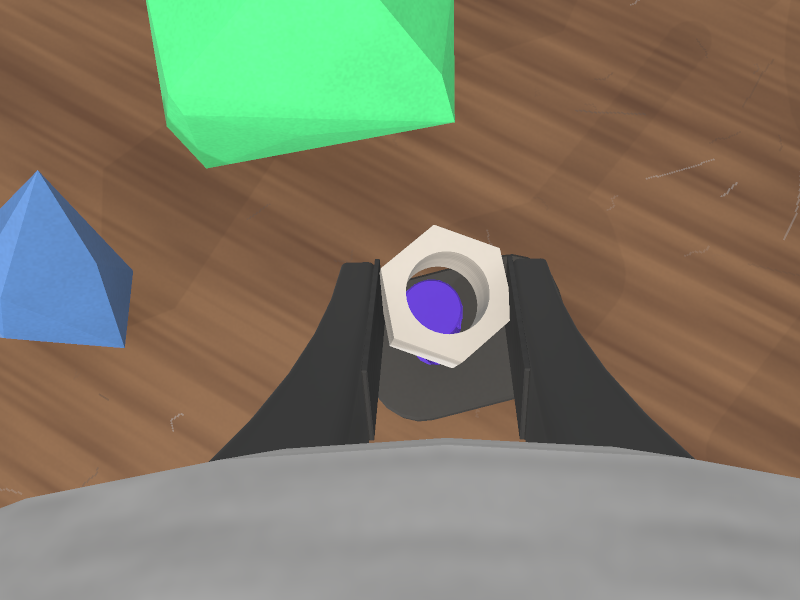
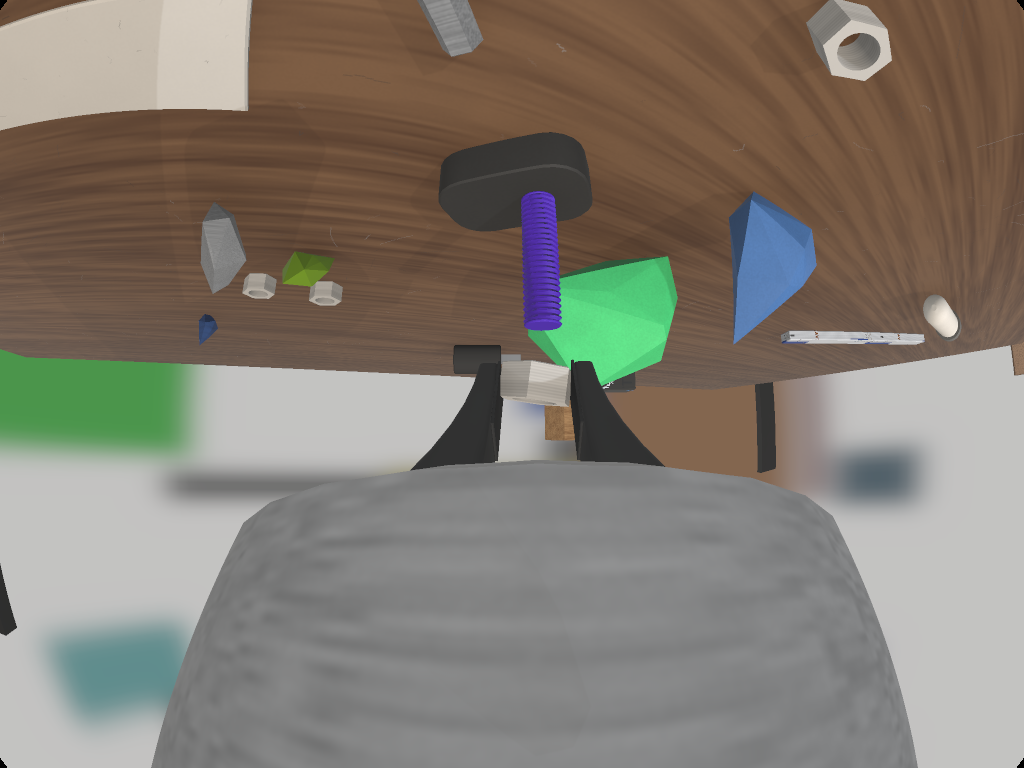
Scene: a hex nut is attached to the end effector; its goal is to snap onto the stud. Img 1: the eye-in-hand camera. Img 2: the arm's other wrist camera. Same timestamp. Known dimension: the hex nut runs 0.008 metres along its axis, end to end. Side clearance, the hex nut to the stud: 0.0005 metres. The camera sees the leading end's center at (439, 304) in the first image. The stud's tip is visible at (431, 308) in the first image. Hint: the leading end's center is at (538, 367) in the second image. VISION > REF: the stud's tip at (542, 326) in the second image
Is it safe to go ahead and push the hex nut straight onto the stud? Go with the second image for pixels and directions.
No. Swing the hex nut's rear end 8 degrees to the right, pivoting on its leading end. Move the hex nut 1.3 mm to the right and 1.4 mm away from the viewer. Then guide it straight on.
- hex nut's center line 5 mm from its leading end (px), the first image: (444, 297)
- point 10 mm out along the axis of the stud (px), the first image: (429, 296)
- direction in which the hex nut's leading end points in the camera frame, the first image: [-0.08, 0.19, 0.98]
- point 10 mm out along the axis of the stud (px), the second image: (543, 365)
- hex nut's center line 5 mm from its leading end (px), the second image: (536, 387)
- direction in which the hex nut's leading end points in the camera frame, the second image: [0.13, -0.98, 0.11]
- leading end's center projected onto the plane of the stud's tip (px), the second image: (537, 325)
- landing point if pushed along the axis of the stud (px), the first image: (439, 317)
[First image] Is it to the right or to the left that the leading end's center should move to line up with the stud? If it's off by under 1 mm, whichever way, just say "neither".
left
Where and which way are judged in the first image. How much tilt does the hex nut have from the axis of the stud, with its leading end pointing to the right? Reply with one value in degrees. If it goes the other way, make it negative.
-8
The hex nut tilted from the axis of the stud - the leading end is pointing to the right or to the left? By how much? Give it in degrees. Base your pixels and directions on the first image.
left, 8 degrees
